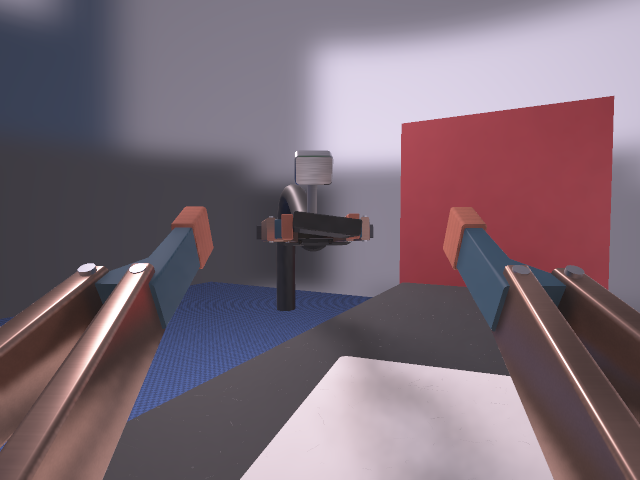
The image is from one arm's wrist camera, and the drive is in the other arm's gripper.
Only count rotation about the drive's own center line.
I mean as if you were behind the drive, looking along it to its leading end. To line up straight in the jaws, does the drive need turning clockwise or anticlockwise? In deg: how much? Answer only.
Clockwise, 8°
